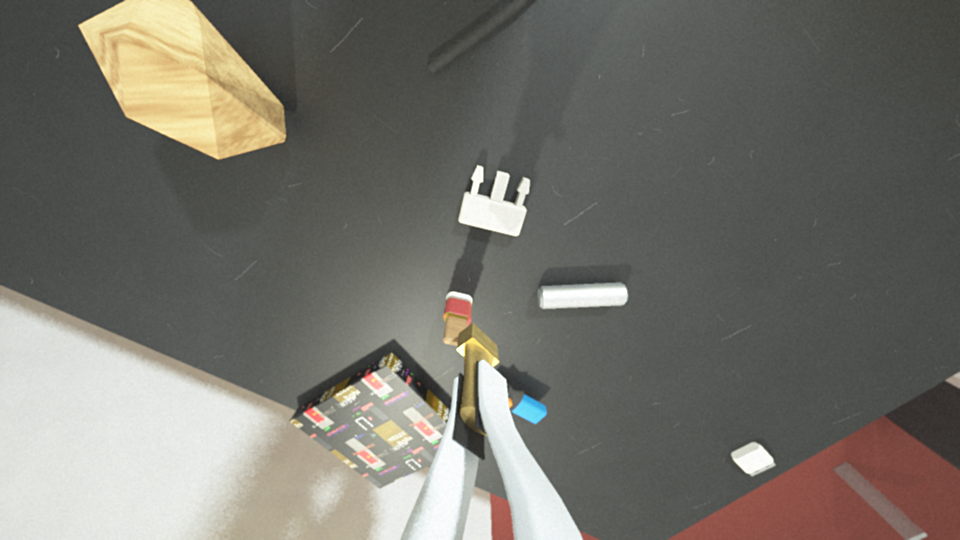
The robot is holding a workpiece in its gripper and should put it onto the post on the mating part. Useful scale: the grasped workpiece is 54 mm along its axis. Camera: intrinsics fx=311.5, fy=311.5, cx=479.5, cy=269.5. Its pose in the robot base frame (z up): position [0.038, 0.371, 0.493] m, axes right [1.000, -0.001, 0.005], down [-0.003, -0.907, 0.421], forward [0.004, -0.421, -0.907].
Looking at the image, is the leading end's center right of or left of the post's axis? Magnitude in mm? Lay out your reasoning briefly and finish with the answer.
Leading end at (477, 339), post at (454, 343)
Gap along the axis ≈ 10.0 mm
Pushed straight on, it lands at (477, 329)
Its miss has a component of 22.5 px right
Scale that way ≈ 1.68 px/mm
Offset = 22.5 / 1.68 = 13.4 mm
Final answer: right, 13.4 mm
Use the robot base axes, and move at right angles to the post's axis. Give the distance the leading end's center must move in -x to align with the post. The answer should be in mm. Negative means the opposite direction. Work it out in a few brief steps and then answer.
Move right ≈ -13.4 mm, along [1.00, -0.07, 0.00]
Move away from the camera ≈ 11.3 mm, along [-0.07, -1.00, 0.00]
x: -13.4 × 1.0 + 11.3 × -0.07 = -14.2 mm
Final answer: 14.2
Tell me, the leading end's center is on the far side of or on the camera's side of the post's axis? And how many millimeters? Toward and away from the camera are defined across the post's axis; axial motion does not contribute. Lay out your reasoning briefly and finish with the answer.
Leading end at (477, 339), post at (454, 343)
Gap along the axis ≈ 10.0 mm
Pushed straight on, it lands at (477, 329)
Its miss has a component of 15.4 px towards the camera
Scale that way ≈ 1.37 px/mm
Offset = 15.4 / 1.37 = 11.2 mm
Final answer: camera's side, 11.2 mm
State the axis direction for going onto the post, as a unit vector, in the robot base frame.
[0.00, 0.00, -1.00]
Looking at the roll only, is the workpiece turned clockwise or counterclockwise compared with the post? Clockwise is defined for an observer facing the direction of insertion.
clockwise
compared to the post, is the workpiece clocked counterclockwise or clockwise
clockwise
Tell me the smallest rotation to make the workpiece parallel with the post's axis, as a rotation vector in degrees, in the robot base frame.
[2, -1, 0]
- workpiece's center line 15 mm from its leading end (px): (478, 357)
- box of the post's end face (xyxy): [444, 340, 464, 346]
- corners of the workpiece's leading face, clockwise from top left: (457, 333), (472, 322), (497, 345), (482, 356)
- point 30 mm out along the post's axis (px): (450, 380)
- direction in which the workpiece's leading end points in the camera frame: [-0.02, -0.39, 0.92]
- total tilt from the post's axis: 2 degrees
